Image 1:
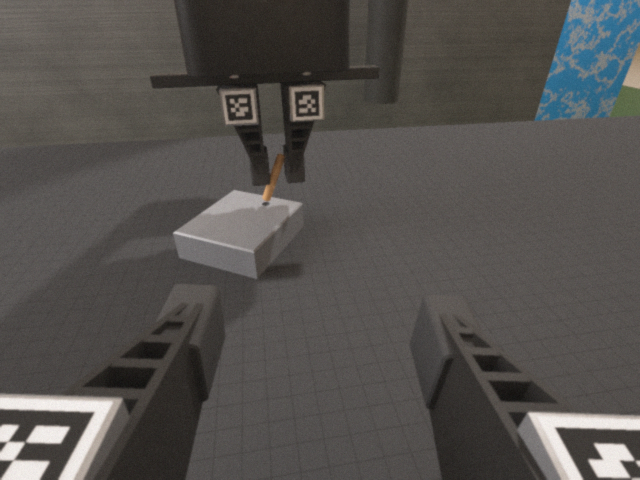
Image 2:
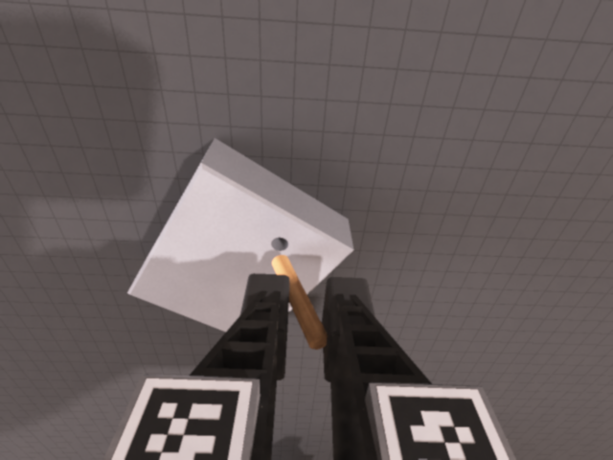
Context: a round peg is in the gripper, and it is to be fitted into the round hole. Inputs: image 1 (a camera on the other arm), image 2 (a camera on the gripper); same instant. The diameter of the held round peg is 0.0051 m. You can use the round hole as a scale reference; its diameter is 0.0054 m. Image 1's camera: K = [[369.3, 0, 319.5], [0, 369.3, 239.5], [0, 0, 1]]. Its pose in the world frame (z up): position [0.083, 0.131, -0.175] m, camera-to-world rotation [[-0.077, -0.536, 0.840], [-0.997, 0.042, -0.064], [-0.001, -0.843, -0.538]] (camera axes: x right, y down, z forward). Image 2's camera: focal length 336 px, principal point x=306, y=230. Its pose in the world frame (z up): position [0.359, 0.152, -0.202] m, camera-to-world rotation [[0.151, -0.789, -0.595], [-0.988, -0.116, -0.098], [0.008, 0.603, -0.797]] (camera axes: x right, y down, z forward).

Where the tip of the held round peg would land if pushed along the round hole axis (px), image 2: x=280, y=250
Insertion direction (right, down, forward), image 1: [0.00, 0.84, 0.54]
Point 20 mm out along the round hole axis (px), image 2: x=275, y=293
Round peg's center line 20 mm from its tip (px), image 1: x=276, y=171
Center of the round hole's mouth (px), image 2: x=279, y=244
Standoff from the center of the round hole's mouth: 4.1 mm
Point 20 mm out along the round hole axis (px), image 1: x=263, y=174
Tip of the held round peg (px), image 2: x=279, y=259
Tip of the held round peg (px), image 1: x=265, y=199
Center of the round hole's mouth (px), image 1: x=266, y=203
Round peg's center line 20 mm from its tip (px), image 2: x=304, y=310
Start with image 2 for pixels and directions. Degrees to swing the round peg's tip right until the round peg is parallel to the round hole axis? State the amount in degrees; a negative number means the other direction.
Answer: +22
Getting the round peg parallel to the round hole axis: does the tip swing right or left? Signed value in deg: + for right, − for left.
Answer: +22
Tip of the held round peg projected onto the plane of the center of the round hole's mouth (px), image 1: x=266, y=205
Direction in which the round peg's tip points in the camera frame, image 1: [-0.37, 0.80, 0.47]
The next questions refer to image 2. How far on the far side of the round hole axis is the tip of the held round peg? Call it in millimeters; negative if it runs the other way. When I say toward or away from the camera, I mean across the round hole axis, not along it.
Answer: +2.7
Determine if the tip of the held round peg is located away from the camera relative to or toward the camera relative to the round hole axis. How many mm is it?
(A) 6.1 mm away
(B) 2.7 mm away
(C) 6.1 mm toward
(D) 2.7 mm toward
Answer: B
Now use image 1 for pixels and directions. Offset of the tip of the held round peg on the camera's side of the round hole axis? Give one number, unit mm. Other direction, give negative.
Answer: +2.7
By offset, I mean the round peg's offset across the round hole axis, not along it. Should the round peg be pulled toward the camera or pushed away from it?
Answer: pushed
